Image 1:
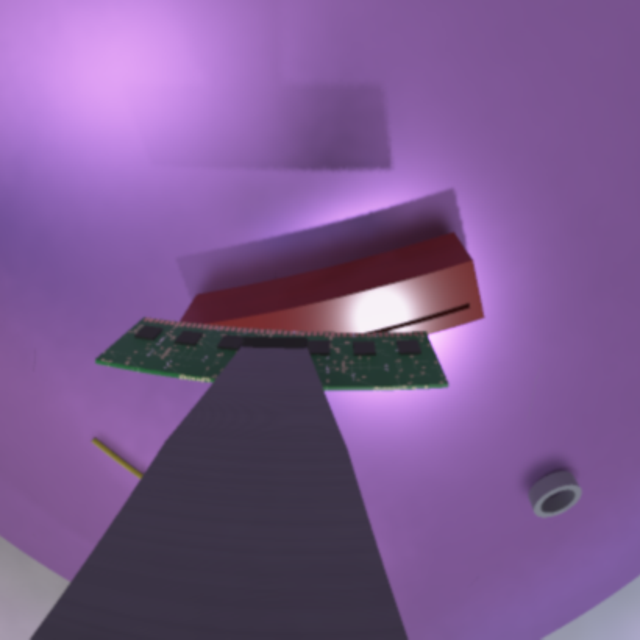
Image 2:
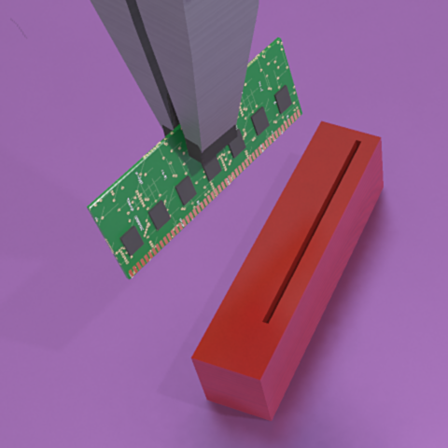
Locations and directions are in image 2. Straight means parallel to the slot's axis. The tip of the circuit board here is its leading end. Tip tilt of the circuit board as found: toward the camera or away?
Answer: As found, the tip is tilted 6° toward the camera.
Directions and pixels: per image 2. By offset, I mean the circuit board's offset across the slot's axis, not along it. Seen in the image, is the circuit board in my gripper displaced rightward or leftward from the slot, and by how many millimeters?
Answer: Leftward, 34.6 mm
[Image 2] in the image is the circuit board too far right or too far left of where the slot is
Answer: too far left
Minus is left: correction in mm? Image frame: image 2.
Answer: 34.6 mm
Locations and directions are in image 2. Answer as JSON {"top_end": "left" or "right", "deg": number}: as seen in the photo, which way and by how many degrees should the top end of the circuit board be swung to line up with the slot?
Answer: {"top_end": "right", "deg": 6}
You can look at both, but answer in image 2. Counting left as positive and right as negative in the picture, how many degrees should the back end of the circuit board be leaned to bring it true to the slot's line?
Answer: -6°
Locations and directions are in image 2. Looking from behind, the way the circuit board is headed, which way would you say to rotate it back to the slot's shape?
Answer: Counterclockwise.
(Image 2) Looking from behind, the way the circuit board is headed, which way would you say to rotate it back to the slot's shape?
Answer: Counterclockwise.
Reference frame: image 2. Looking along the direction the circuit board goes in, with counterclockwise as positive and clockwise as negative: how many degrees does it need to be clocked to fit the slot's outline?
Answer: 16°
